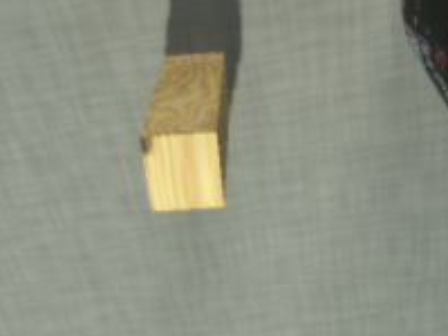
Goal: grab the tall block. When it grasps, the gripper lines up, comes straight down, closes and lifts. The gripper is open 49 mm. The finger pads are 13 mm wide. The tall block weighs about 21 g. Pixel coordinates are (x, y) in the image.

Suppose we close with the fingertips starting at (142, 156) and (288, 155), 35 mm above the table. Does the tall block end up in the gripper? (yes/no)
yes
